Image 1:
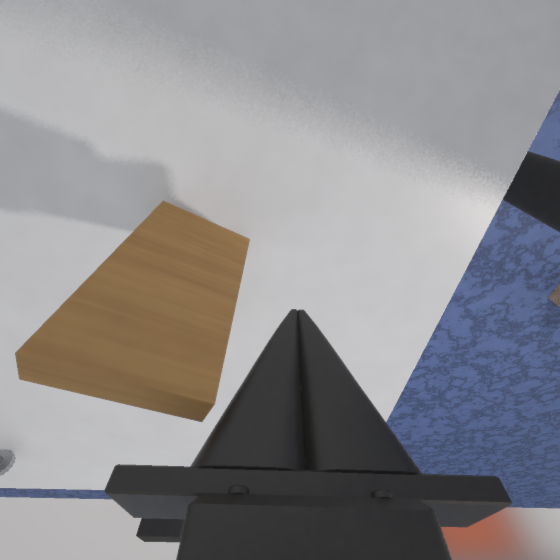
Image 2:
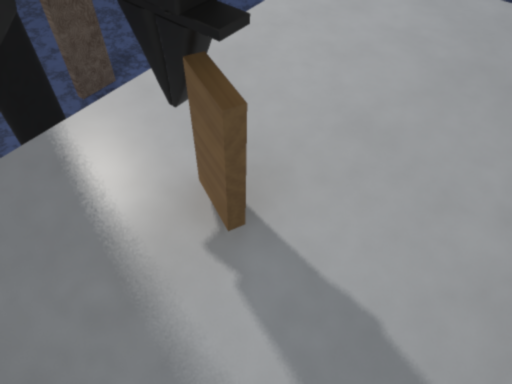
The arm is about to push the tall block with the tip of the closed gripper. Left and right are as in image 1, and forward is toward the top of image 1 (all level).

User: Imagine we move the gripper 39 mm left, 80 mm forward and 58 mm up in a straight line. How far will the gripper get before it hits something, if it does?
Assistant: About 10 mm
